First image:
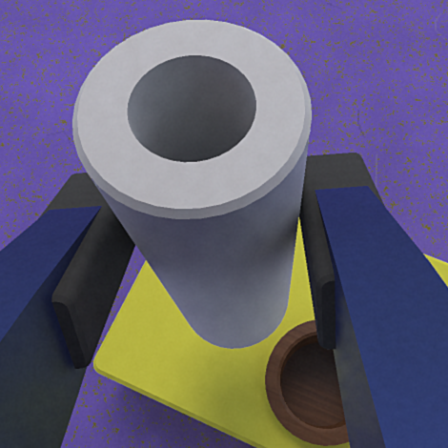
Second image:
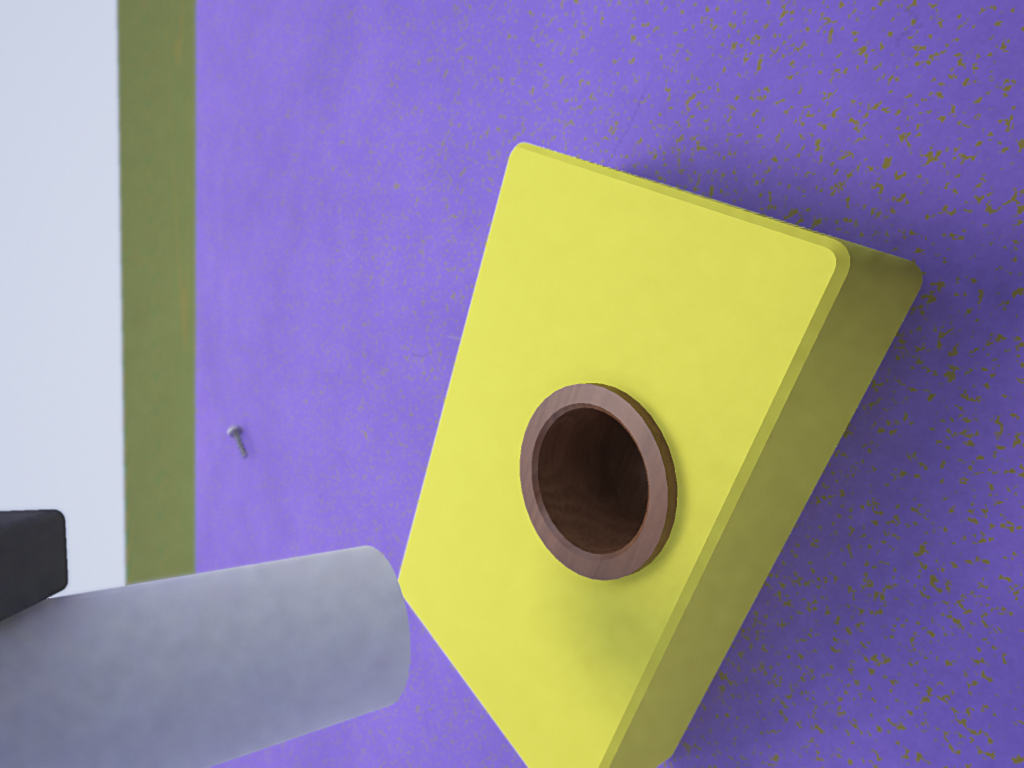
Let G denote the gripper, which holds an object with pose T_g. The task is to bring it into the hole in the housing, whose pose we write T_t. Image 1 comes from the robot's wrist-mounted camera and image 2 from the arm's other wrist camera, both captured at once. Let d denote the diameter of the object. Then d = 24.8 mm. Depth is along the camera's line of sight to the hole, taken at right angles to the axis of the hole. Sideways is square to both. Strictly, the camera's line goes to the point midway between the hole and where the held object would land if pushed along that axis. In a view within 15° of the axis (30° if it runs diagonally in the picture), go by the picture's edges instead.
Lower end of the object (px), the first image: [235, 294]
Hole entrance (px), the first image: [325, 379]
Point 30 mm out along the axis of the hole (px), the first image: [333, 373]
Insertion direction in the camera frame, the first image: [0.02, 0.34, 0.94]
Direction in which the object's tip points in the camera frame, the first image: [-0.01, 0.40, 0.92]
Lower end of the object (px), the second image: [373, 623]
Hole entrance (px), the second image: [584, 481]
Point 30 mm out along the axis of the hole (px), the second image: [439, 511]
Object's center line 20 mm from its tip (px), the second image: [243, 656]
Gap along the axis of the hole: 30.7 mm
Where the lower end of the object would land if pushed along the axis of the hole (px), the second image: [514, 577]
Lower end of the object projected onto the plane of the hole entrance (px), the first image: [246, 315]
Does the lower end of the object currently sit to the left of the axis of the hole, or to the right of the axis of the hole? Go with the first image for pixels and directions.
Left
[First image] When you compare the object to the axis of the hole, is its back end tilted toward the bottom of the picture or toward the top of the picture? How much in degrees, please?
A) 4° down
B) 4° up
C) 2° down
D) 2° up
B
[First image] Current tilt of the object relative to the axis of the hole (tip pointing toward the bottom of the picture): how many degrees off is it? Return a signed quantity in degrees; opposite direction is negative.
4
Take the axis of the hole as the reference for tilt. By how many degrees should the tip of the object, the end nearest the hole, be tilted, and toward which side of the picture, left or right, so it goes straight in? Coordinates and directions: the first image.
2° to the right
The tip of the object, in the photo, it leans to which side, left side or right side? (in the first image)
left
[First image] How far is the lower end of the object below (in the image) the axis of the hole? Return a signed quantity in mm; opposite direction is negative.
-17.6
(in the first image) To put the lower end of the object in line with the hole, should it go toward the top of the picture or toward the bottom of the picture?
Down
